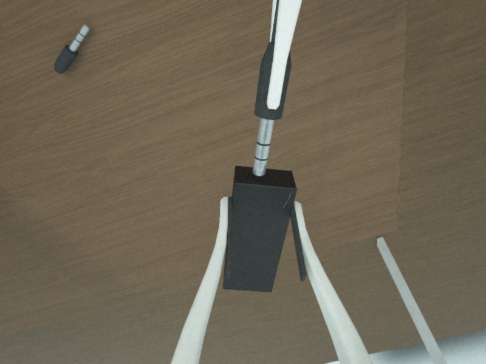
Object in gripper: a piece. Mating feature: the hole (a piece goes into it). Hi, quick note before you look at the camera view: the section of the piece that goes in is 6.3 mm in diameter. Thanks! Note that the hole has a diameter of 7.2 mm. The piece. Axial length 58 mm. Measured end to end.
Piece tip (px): (258, 174)
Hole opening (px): (258, 176)
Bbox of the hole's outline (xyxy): [250, 173, 265, 180]
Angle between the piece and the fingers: 1 degree
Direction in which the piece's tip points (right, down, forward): [-0.11, 0.82, 0.55]
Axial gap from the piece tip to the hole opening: 2 mm
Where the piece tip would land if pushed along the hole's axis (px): (258, 176)
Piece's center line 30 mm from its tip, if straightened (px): (268, 114)
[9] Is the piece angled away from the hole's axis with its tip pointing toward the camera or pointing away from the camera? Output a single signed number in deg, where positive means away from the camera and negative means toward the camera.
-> 0
